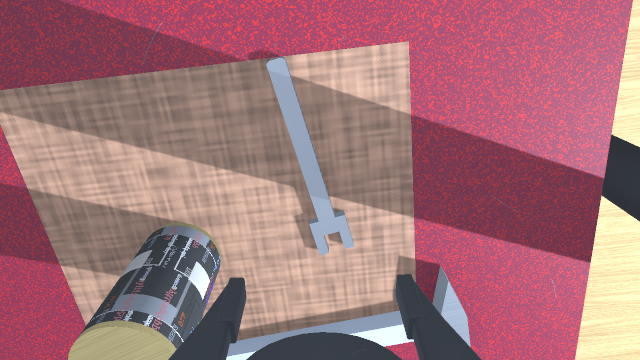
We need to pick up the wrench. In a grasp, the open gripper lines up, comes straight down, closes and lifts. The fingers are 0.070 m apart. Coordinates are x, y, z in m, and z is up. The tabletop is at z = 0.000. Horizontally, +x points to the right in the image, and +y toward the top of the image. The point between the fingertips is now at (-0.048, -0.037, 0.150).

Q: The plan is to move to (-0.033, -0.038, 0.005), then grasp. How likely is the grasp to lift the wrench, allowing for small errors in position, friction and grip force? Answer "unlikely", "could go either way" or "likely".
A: likely
